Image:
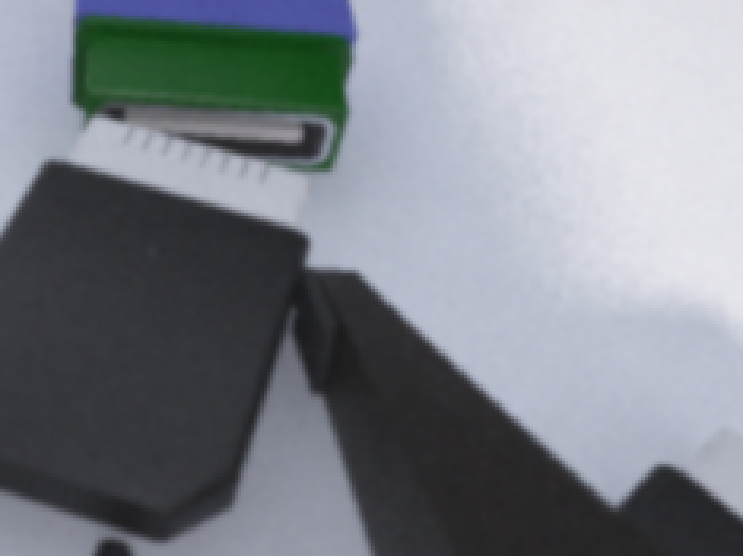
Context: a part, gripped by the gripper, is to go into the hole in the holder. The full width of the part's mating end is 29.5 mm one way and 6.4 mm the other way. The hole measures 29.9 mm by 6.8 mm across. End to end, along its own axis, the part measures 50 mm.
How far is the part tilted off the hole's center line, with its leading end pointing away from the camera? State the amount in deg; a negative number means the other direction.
+3
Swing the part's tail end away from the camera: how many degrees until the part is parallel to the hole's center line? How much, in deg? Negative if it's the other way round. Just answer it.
+3
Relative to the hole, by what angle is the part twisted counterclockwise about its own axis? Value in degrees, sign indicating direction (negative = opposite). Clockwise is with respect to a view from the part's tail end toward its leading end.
0
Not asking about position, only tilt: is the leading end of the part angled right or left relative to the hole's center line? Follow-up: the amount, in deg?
right, 18 deg
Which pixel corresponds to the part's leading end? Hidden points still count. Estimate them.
(198, 162)
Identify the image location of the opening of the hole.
(214, 134)
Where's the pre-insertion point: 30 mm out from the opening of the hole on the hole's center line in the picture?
(225, 310)
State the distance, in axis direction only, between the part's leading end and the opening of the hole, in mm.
6 mm
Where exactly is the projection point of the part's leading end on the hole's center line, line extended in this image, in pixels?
(216, 163)
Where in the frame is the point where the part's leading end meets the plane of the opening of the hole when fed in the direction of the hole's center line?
(196, 133)
